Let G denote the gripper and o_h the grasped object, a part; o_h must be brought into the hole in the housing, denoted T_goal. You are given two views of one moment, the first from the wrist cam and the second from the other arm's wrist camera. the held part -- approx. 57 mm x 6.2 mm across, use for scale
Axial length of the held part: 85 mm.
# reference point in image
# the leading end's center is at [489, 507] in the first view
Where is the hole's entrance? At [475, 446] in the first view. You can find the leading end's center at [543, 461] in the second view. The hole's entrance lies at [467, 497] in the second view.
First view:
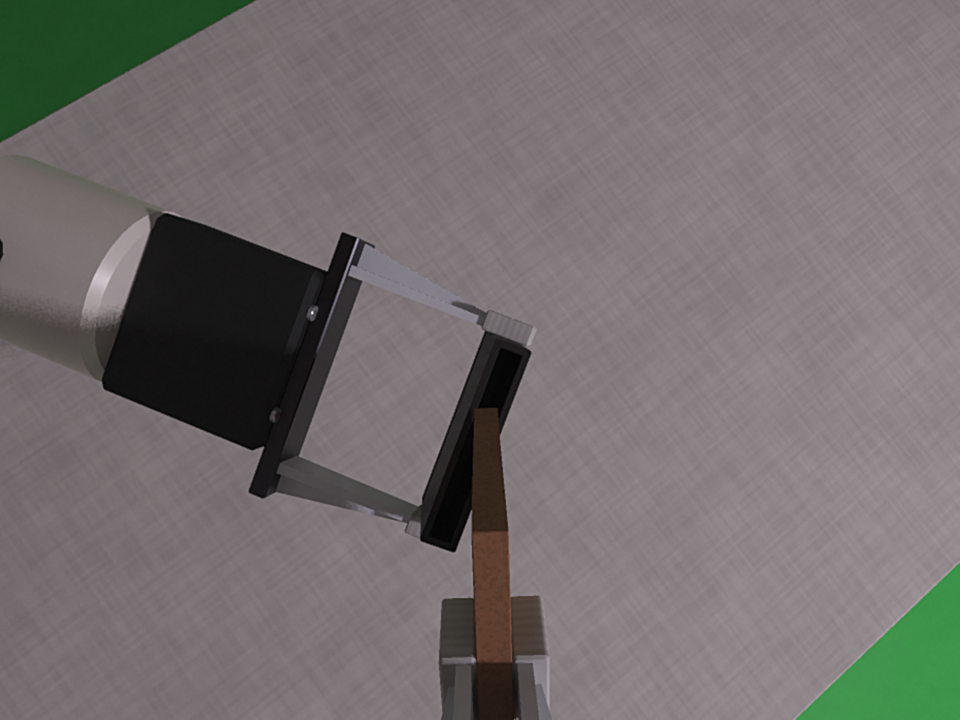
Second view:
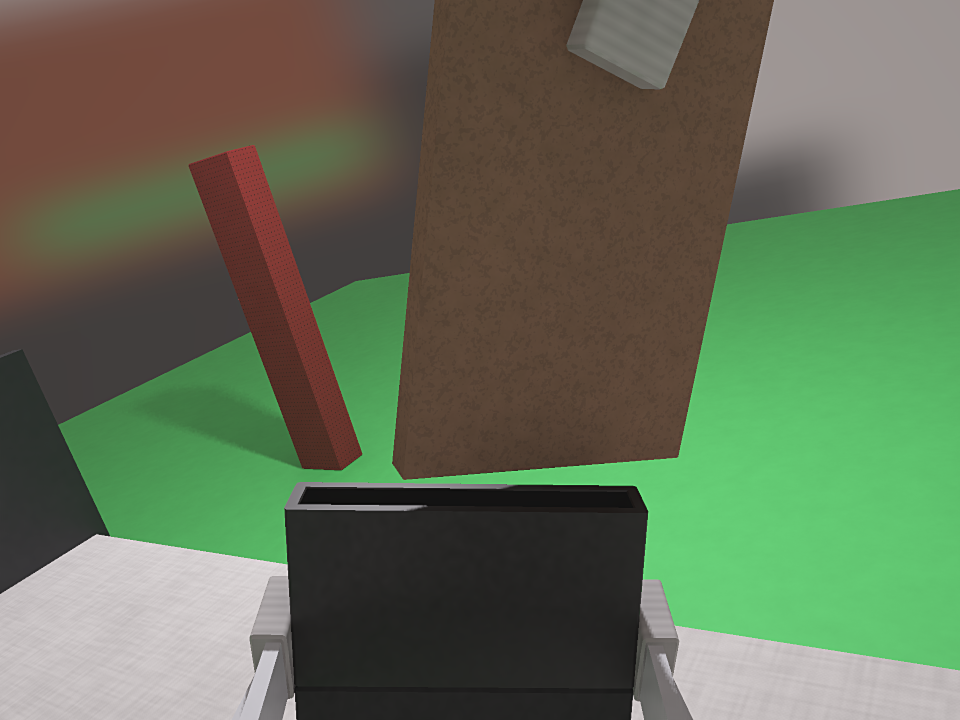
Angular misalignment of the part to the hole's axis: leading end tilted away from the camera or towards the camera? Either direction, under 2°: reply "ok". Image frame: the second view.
ok

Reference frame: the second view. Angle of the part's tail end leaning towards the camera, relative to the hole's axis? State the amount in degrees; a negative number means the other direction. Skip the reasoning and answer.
1

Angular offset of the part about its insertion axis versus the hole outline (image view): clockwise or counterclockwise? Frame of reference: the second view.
counterclockwise

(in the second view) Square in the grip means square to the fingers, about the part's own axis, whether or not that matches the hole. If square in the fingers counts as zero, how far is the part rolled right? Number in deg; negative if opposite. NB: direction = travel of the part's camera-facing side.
0

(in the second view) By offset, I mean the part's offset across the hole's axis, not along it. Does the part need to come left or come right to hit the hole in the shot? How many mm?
Left, 13.6 mm

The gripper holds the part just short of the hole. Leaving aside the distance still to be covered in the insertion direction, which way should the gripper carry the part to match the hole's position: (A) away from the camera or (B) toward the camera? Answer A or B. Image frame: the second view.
B

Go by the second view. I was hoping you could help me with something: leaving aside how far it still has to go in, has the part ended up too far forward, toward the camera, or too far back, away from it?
back
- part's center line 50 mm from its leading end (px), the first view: [491, 591]
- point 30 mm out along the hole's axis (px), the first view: [481, 472]
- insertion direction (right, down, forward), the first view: [-0.06, -0.10, 0.99]
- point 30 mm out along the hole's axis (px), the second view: [469, 330]
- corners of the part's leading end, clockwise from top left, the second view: [391, 464], [659, 445], [678, 458], [402, 480]
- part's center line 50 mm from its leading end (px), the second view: [585, 188]
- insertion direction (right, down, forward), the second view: [-0.02, 0.96, 0.27]
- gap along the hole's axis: 0.29 cm
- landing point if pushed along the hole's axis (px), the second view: [543, 475]
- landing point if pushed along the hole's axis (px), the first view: [488, 504]

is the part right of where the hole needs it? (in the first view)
yes

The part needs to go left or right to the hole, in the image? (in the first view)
Left
